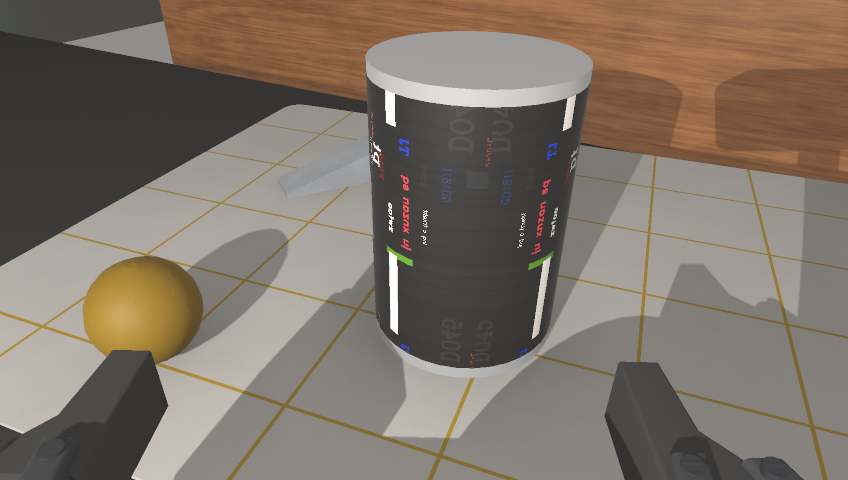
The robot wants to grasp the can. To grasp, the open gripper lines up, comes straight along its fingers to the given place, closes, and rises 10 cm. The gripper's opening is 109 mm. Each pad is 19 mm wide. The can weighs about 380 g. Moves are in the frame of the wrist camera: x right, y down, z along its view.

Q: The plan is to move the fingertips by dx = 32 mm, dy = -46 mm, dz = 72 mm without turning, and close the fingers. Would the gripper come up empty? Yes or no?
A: No

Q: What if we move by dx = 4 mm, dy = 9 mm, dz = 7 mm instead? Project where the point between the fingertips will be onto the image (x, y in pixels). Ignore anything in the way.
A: (403, 415)

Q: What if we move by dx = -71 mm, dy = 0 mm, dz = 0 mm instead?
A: (89, 385)

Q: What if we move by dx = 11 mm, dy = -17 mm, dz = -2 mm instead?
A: (432, 315)
